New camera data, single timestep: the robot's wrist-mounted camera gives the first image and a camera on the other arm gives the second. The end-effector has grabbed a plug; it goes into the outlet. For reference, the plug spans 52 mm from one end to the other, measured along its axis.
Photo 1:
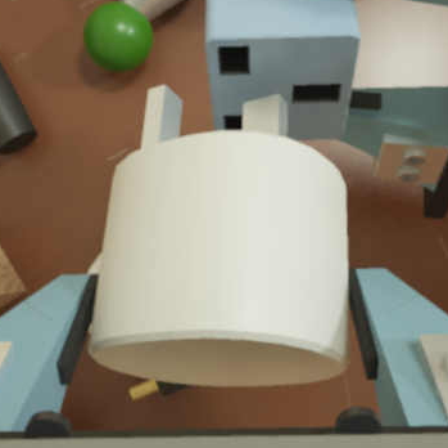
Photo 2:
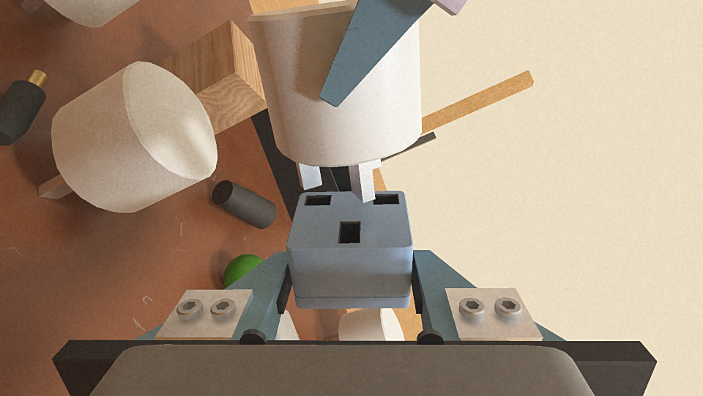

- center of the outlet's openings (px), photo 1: (280, 94)
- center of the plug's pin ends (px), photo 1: (233, 109)
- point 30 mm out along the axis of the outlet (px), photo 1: (287, 220)
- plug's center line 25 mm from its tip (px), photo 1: (226, 220)
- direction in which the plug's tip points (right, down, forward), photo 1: [0.05, -0.90, 0.44]
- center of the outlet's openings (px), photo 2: (350, 216)
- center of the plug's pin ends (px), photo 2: (353, 187)
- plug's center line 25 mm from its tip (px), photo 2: (343, 110)
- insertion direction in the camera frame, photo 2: [0.04, 0.84, 0.54]
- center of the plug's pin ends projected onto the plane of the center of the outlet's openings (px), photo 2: (353, 198)
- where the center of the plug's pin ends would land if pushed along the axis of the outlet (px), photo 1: (233, 93)
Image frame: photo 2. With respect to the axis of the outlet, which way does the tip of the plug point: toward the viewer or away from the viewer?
toward
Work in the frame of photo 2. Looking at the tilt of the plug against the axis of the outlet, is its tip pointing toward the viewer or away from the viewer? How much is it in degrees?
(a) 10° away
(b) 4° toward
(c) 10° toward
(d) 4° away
b
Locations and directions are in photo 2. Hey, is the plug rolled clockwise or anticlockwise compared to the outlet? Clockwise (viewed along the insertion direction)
anticlockwise
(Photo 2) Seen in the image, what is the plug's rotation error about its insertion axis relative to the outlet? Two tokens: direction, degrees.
anticlockwise 26
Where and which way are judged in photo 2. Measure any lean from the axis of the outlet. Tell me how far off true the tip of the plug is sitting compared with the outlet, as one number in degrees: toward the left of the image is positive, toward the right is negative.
-4°
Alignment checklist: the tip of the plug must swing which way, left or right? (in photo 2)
left
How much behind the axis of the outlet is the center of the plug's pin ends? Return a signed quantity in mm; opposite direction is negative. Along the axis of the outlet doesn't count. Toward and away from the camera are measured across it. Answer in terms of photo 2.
+10.0
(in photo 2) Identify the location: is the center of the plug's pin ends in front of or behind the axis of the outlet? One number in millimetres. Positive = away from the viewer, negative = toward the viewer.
+10.0
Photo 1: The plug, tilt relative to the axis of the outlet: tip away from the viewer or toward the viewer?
toward
